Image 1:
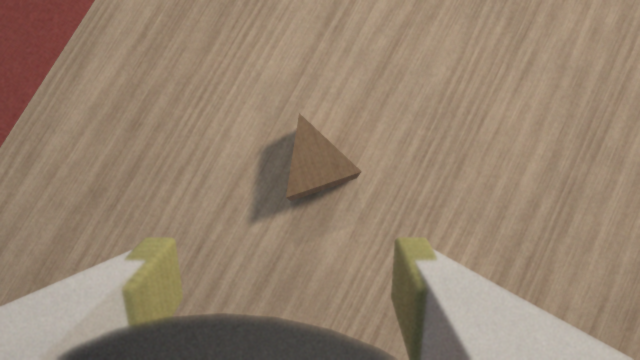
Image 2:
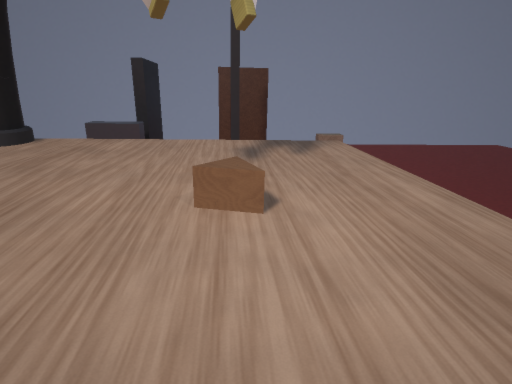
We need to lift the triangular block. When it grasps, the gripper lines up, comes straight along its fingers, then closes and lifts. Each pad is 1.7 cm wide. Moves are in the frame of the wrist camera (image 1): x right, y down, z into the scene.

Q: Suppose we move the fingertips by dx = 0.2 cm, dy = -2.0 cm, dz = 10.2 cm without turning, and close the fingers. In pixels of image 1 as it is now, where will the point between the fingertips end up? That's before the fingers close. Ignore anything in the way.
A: (306, 189)

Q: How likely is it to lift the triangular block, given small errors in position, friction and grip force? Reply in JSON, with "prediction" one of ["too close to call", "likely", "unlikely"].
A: {"prediction": "unlikely"}

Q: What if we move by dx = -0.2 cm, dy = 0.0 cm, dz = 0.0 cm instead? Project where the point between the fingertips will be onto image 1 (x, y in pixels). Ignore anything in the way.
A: (279, 269)

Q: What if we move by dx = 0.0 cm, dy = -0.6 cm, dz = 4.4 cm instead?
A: (296, 226)

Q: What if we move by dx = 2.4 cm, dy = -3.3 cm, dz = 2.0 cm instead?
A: (363, 155)

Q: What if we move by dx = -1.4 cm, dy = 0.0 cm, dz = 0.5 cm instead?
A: (240, 264)
